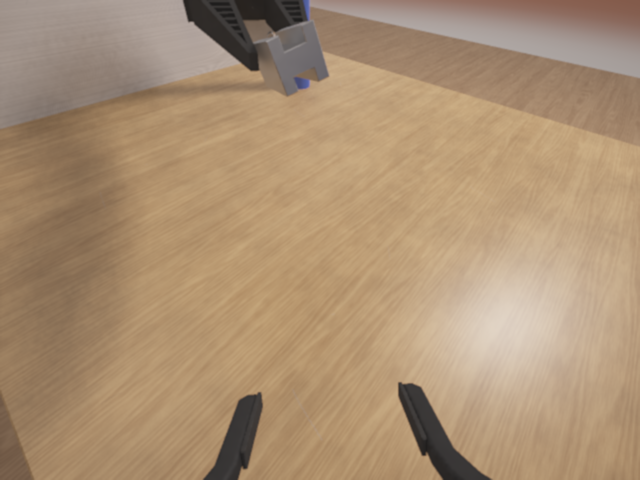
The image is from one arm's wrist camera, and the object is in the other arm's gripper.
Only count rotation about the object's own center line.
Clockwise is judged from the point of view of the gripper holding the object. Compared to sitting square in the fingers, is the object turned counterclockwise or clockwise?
clockwise

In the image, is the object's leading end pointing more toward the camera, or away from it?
toward

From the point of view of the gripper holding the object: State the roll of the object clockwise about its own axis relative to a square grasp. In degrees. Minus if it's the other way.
18
